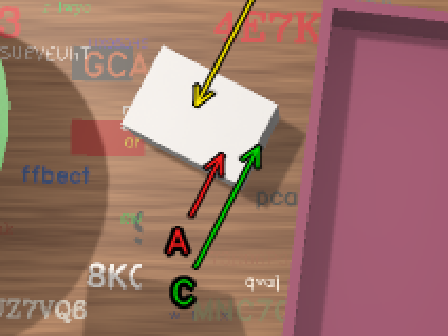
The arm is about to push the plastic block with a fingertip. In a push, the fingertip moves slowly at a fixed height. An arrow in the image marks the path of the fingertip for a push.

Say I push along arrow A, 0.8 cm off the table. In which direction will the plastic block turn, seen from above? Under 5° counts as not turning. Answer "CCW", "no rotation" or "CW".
CCW

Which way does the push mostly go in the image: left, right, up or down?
up

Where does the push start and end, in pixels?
From (191, 215) to (221, 156)
